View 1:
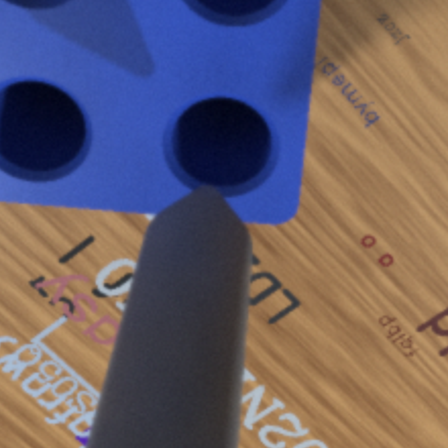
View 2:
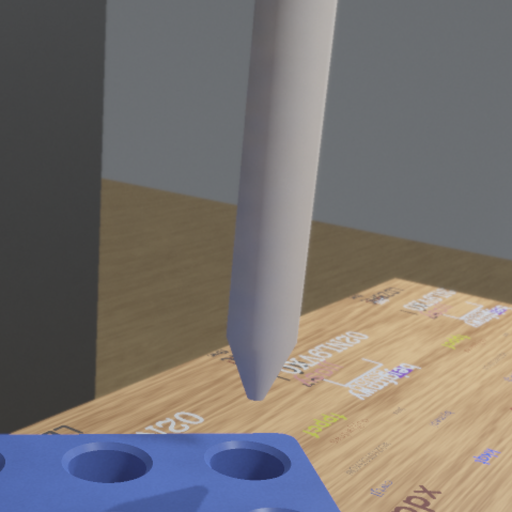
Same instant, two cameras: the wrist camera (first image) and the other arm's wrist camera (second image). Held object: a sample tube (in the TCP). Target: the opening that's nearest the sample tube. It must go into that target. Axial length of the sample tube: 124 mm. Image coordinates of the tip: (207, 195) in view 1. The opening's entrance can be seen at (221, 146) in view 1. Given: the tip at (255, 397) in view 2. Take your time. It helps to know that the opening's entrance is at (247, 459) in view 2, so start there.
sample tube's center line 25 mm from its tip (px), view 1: (193, 273)
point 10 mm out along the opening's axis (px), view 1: (217, 169)
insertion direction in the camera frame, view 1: [0.01, -0.34, 0.94]
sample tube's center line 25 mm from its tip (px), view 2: (264, 312)
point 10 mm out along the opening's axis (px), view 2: (250, 428)
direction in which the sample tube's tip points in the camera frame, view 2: [-0.08, 0.93, 0.37]
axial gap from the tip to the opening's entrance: 20.2 mm
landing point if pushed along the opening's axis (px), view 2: (248, 461)
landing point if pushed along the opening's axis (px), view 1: (215, 146)

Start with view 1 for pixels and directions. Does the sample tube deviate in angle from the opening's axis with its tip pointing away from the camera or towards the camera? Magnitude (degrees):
0 degrees

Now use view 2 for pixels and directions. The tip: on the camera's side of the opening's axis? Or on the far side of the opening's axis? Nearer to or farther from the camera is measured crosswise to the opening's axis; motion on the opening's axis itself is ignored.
camera's side

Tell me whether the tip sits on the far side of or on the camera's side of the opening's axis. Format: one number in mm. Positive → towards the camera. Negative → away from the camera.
+1.1
